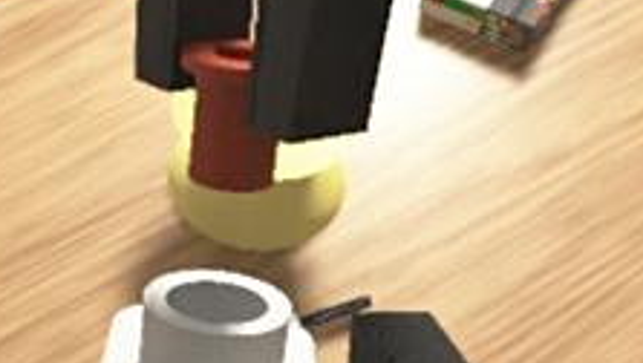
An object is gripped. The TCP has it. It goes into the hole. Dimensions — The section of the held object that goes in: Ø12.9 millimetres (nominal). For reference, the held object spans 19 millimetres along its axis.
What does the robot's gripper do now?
It's lined up and straight, so slide it straight in.
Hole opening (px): (217, 301)
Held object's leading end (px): (230, 177)
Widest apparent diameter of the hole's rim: 105 px
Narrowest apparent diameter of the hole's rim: 43 px
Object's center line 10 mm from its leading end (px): (237, 112)
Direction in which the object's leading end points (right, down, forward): [-0.05, 0.92, 0.38]
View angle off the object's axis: 71.1°
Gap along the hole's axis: 20.1 mm
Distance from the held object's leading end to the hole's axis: 0.4 mm
